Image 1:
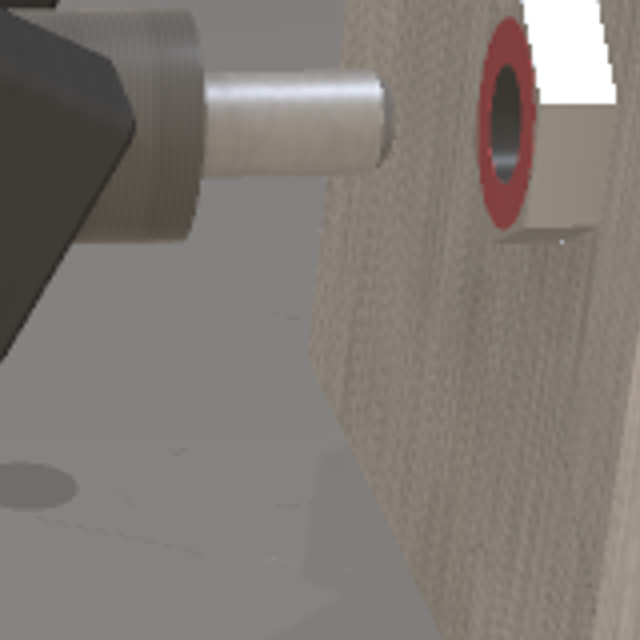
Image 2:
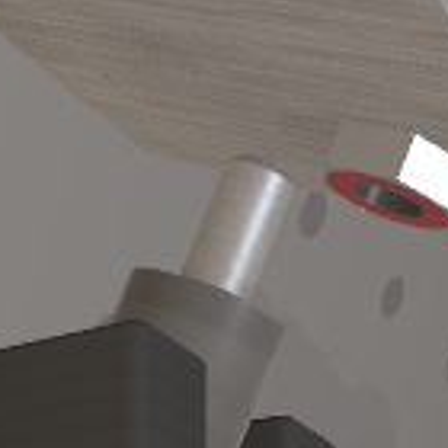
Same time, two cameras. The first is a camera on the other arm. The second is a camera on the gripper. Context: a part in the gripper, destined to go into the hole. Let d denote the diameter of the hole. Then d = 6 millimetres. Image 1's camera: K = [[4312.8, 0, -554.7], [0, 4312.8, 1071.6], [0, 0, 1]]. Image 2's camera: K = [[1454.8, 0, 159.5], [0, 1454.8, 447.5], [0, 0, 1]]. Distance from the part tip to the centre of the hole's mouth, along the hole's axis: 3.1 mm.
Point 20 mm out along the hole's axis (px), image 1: x=114, y=134
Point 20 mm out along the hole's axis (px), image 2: x=294, y=432

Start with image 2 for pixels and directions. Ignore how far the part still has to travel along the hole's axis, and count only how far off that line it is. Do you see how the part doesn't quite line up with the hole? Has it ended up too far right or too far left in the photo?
It's ended up too far left.

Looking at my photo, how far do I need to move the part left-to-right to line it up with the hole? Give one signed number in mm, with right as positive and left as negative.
+10 mm
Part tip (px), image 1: x=386, y=122
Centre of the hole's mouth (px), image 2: x=388, y=200
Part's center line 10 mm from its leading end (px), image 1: x=200, y=125
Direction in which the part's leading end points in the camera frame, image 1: [1.00, -0.02, 0.02]

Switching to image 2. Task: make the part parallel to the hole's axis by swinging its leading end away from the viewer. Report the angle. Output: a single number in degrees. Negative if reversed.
-1
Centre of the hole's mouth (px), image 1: x=506, y=123

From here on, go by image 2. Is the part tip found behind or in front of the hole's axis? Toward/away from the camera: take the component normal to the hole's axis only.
In front
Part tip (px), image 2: x=263, y=166
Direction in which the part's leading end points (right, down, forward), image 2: [0.38, -0.92, 0.06]
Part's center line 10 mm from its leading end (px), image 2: x=213, y=289
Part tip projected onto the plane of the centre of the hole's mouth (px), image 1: x=443, y=120

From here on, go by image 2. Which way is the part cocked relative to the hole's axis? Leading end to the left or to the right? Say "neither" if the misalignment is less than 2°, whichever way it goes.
neither
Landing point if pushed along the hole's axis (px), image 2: x=279, y=128

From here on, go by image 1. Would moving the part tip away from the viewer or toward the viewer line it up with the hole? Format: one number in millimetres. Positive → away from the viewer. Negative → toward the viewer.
-12

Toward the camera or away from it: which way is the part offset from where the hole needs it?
Away
